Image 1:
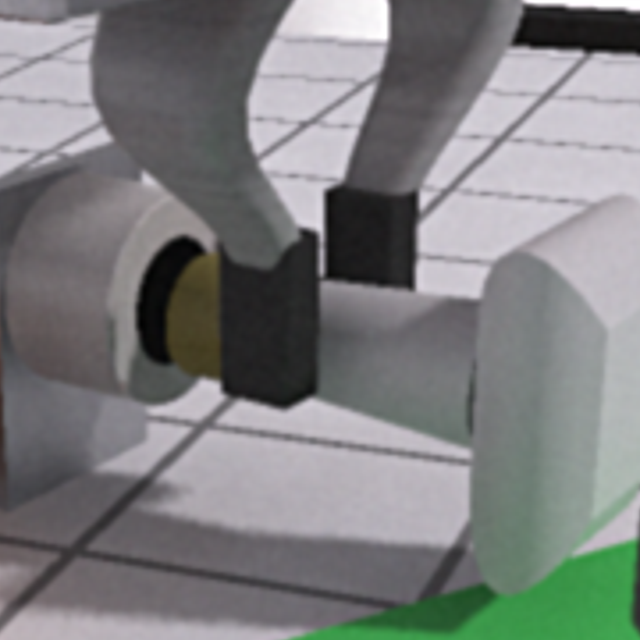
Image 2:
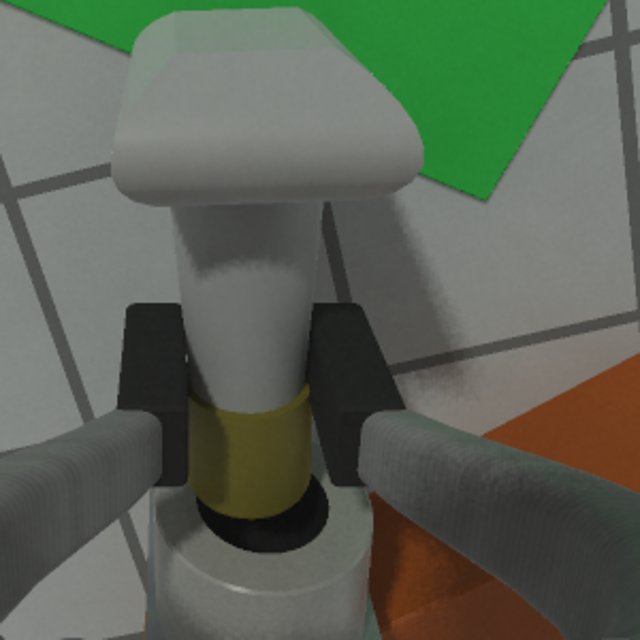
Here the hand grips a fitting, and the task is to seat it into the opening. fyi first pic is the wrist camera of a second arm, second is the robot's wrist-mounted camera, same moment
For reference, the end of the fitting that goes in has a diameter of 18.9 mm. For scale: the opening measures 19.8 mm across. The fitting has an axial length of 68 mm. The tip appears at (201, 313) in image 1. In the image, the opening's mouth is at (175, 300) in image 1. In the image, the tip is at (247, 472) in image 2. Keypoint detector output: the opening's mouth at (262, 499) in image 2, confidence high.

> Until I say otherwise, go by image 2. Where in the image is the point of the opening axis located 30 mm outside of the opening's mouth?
(268, 326)
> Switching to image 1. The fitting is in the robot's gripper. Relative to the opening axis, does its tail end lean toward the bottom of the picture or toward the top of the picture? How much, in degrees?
1 degree up
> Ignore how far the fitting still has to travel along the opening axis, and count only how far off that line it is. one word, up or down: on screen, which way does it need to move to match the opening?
up
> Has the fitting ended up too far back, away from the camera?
Yes
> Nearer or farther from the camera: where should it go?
nearer
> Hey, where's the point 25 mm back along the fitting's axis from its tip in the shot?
(344, 345)
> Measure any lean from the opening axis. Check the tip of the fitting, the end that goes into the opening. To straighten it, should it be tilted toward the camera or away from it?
Away from it
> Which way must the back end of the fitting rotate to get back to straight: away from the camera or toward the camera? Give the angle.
Toward the camera, 2°
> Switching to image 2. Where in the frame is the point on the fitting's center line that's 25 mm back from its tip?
(246, 329)
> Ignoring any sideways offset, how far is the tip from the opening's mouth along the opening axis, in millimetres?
3 mm
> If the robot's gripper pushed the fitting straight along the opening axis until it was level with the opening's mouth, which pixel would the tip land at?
(246, 489)
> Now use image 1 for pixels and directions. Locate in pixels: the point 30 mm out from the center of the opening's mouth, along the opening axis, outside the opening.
(345, 339)
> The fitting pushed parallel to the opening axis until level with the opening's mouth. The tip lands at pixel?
(184, 309)
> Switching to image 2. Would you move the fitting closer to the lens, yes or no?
Yes
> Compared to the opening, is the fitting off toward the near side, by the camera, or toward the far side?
Toward the far side, 2 mm.
